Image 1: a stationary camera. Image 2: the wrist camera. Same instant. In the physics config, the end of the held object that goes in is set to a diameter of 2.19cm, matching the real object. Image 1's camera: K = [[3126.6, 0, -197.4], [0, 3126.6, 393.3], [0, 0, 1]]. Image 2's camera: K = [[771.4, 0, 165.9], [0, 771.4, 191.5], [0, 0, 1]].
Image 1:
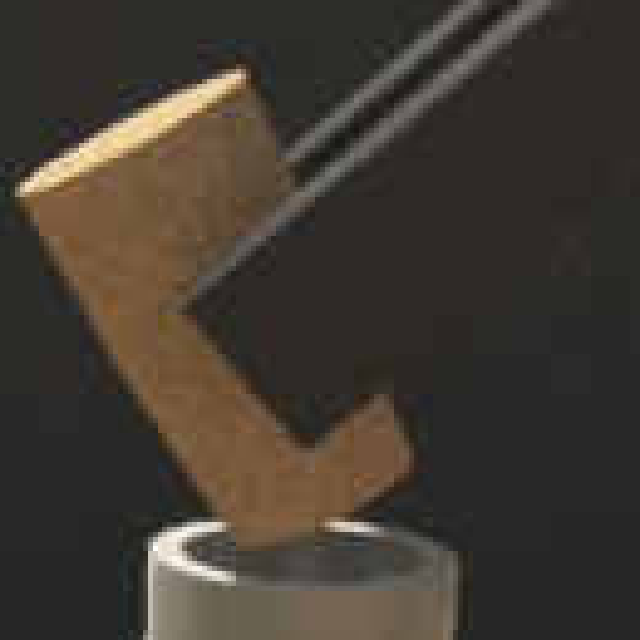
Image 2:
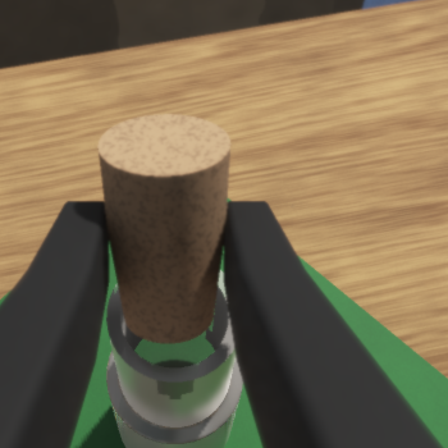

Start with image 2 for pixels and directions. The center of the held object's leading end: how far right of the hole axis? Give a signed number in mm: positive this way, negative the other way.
-1.2
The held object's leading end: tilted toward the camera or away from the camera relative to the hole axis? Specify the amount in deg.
Toward, 29°
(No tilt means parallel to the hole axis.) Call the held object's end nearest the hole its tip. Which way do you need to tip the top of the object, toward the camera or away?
toward
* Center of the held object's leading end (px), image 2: [168, 313]
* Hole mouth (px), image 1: [302, 552]
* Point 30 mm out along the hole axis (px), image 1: [316, 234]
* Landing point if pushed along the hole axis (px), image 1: [320, 556]
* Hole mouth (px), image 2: [174, 314]
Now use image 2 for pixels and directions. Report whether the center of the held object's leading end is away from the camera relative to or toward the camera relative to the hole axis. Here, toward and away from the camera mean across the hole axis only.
Toward
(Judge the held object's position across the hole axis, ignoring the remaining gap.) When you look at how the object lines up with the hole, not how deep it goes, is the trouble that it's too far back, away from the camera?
No
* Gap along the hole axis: 5.4 mm
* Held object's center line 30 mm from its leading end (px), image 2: [165, 184]
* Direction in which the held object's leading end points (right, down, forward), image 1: [0.48, 0.87, 0.13]
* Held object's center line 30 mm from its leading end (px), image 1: [173, 215]
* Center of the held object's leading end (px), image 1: [323, 499]
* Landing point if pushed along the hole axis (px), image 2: [169, 322]
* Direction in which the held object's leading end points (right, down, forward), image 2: [0.02, 0.85, 0.52]
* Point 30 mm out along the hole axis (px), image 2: [174, 253]
